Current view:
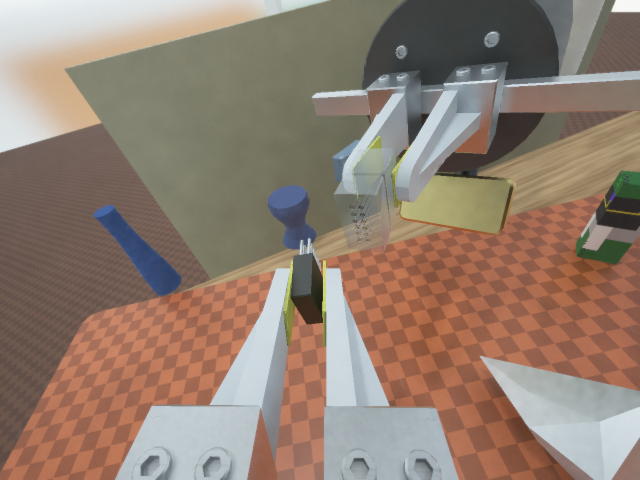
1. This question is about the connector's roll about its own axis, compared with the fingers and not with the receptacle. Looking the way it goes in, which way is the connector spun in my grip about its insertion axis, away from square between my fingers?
Counterclockwise
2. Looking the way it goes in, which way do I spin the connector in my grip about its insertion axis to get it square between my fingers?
Clockwise
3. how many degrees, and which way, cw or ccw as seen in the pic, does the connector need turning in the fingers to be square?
13.6° cw
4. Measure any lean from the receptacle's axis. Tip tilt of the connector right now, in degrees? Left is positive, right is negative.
+19.4°
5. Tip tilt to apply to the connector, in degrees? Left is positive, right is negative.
-19.4°
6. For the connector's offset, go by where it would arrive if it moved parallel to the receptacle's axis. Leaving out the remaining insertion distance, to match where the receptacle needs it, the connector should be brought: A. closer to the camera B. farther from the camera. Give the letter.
A
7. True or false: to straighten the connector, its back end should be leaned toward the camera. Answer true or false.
false
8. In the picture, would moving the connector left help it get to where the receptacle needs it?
No
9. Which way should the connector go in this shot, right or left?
It should go right.
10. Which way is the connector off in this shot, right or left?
It's off to the left.
